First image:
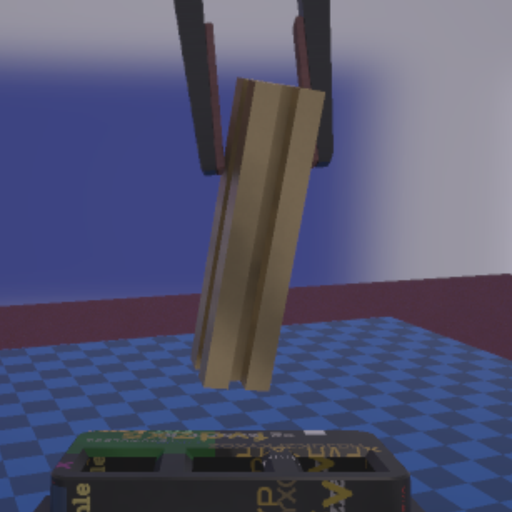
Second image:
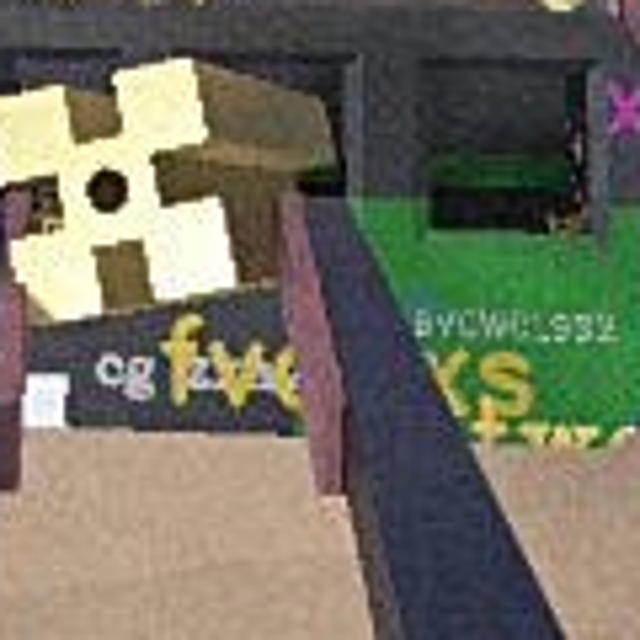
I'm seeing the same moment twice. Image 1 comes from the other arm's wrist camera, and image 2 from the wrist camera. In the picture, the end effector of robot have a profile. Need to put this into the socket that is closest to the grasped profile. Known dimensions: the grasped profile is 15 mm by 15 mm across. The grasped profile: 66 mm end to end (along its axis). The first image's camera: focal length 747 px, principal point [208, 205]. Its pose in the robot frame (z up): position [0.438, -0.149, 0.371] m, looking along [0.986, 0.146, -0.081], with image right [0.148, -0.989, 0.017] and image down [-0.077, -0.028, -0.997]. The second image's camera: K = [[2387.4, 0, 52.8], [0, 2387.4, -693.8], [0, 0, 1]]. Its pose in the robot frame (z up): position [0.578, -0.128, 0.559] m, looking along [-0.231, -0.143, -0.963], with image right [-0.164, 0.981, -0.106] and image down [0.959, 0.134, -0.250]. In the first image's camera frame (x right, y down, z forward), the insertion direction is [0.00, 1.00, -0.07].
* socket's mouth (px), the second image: [266, 149]
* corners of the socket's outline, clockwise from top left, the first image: [193, 449], [260, 449], [266, 469], [191, 469]
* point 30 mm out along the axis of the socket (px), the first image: [227, 325]
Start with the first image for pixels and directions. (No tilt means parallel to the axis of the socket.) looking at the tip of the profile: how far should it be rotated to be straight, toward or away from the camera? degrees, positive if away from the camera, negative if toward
-14°
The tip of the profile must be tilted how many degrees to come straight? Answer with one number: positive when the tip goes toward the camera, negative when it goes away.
+14°
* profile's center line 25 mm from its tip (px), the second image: [216, 196]
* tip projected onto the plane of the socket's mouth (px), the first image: [228, 458]
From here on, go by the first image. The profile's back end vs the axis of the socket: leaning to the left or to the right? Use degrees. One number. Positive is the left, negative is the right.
-10
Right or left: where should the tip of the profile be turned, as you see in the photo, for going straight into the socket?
right
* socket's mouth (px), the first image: [227, 459]
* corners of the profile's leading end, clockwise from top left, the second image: [172, 133], [323, 101], [360, 267], [204, 299]
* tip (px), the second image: [264, 199]
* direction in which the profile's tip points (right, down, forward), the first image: [-0.16, 0.97, 0.19]
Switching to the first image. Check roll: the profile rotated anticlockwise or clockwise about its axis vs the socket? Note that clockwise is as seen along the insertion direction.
anticlockwise
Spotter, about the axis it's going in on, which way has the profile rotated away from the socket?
Counterclockwise
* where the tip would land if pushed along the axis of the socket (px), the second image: [265, 150]
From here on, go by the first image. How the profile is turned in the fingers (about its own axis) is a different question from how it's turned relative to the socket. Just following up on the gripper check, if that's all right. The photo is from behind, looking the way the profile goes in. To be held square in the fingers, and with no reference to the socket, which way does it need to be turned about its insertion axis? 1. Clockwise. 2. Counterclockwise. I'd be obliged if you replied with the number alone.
1
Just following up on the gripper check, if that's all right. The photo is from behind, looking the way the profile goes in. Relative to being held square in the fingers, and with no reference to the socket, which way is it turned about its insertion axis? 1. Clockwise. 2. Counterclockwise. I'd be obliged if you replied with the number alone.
2
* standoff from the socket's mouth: 18.8 mm
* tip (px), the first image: [228, 374]
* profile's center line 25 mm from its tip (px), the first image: [246, 270]
